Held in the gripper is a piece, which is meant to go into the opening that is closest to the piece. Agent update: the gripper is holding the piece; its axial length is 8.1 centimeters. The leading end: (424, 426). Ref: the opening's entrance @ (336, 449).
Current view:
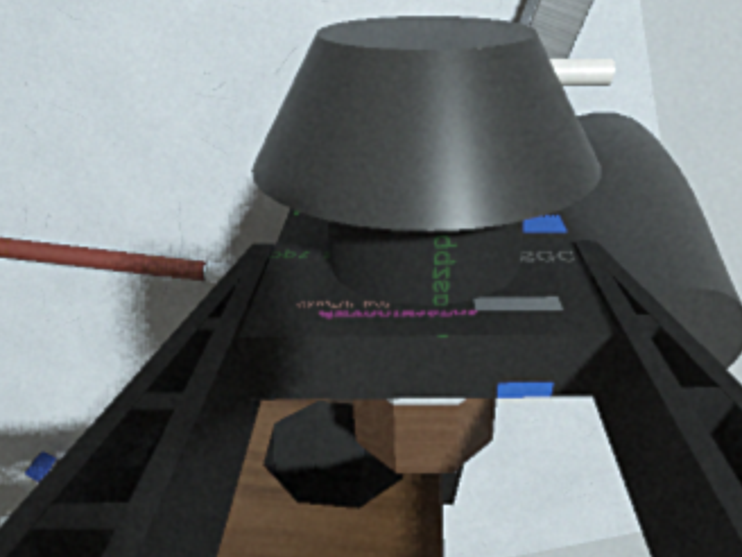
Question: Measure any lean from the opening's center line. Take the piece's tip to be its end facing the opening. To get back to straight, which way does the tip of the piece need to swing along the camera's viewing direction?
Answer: Away from the camera

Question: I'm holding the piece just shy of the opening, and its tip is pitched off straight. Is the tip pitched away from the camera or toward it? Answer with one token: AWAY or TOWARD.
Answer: TOWARD

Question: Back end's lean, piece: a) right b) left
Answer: b

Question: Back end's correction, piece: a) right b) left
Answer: a

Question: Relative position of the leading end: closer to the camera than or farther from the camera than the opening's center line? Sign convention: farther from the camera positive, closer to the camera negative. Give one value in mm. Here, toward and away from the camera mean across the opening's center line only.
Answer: 1.8

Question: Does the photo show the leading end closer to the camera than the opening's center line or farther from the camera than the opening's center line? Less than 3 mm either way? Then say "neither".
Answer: neither
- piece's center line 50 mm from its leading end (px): (425, 217)
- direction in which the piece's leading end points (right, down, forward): [0.00, 0.85, 0.53]
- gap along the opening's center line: 9.3 mm
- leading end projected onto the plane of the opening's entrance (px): (418, 454)
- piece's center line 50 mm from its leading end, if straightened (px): (462, 224)
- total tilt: 8 degrees
